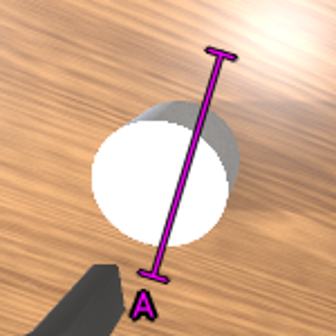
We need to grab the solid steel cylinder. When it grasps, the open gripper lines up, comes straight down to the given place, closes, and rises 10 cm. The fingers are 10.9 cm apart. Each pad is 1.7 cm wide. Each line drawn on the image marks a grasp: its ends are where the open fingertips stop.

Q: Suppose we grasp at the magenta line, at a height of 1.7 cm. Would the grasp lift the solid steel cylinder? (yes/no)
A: yes
